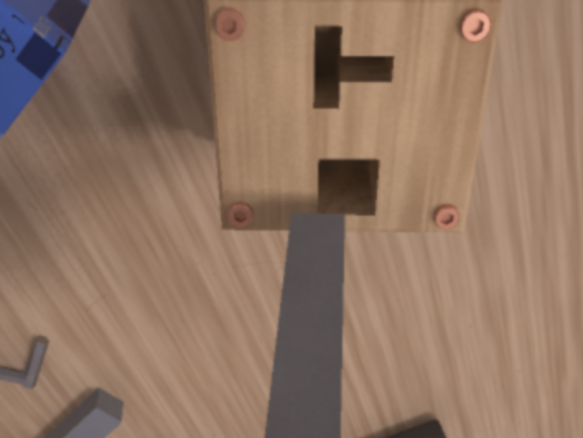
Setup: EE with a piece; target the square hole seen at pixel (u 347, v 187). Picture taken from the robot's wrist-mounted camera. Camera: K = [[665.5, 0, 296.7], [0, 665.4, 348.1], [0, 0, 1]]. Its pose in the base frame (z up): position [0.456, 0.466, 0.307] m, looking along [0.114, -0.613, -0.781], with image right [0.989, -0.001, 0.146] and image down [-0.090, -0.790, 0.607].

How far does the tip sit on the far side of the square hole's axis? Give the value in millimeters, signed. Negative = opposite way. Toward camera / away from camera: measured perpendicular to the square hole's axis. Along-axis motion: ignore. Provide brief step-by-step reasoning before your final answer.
Tip at (317, 235), square hole at (347, 187)
Gap along the axis ≈ 7.2 mm
Pushed straight in, it lands at (317, 221)
Its miss has a component of 32.4 px away from the camera
Scale that way ≈ 3.63 px/mm
Offset = 32.4 / 3.63 = 8.9 mm
=> 8.9
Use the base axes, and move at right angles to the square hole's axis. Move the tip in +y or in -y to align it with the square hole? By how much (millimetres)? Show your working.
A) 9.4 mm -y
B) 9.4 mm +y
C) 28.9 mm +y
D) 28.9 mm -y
Move right ≈ 7.9 mm, along [0.98, 0.06, 0.17]
Move away from the camera ≈ -8.9 mm, along [0.06, -1.00, 0.01]
y: 7.9 × 0.06 + -8.9 × -1.0 = 9.4 mm
=> B
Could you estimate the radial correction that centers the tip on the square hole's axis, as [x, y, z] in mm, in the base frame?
[7.2, 9.4, 1.3]
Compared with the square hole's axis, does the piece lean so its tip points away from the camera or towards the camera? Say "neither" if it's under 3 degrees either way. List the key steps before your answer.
If it were straight, the piece would be seen about 28° from end-on
It's seen about 36° from end-on
Its back end leans 36 - 28 = 8° away from the camera, so its tip points towards the camera
=> Towards
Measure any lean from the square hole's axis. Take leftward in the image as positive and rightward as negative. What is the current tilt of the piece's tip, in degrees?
-2°
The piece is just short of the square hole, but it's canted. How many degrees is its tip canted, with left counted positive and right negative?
-2°
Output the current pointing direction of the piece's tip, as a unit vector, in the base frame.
[0.21, 0.13, -0.97]
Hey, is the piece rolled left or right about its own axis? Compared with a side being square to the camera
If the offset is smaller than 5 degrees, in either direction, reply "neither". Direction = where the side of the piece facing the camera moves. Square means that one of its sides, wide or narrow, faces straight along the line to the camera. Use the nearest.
neither
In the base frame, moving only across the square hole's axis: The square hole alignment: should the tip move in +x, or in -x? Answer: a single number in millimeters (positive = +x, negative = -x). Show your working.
Move right ≈ 7.9 mm, along [0.98, 0.06, 0.17]
Move away from the camera ≈ -8.9 mm, along [0.06, -1.00, 0.01]
x: 7.9 × 0.98 + -8.9 × 0.06 = 7.2 mm
=> 7.2
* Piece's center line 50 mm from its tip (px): (307, 385)
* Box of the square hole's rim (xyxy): [317, 158, 379, 215]
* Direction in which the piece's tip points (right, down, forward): [0.06, -0.71, 0.70]
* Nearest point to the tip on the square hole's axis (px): (348, 200)
